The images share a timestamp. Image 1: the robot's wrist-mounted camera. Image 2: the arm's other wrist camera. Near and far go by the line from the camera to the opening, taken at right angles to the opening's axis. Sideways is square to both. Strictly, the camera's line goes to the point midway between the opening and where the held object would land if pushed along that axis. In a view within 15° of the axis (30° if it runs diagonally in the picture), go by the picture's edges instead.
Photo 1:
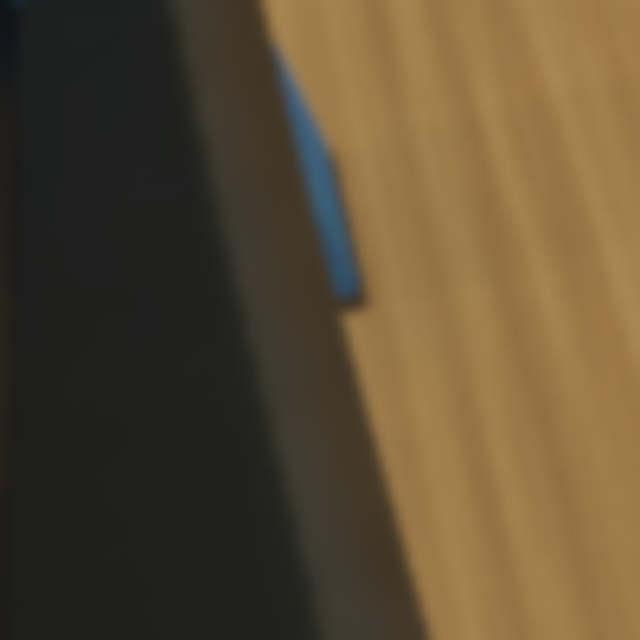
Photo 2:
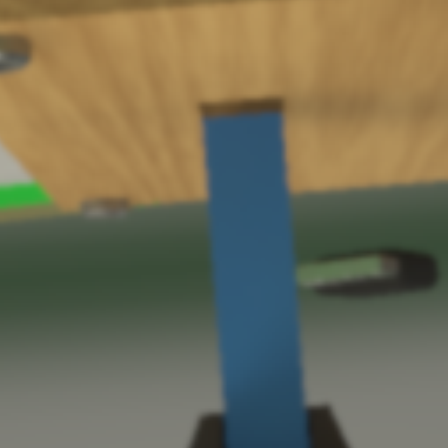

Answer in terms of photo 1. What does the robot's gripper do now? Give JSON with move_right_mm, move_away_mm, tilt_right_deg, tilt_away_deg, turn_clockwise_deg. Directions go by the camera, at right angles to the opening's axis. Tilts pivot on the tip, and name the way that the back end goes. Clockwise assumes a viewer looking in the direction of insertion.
{"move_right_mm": 0.0, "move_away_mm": 0.1, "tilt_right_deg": 0, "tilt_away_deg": 0, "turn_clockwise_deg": 0}
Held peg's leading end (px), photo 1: (266, 238)
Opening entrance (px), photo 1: (273, 250)
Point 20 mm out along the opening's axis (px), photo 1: (147, 11)
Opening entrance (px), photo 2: (242, 107)
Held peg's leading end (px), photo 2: (243, 122)
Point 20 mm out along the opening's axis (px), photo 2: (259, 333)
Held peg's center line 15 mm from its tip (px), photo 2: (256, 291)
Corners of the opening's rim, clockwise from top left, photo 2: (198, 103), (284, 96), (284, 111), (202, 118)
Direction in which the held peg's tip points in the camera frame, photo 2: [-0.08, -1.00, 0.02]
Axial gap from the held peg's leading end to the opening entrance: 1 mm
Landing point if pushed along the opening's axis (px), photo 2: (241, 107)
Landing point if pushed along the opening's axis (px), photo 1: (274, 252)
